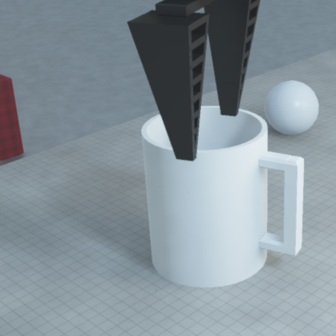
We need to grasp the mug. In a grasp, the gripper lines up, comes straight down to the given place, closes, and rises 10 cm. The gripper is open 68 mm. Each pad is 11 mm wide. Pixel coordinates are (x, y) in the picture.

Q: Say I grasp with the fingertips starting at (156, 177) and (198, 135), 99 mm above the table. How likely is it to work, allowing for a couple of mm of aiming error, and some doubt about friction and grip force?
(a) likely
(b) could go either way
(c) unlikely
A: b
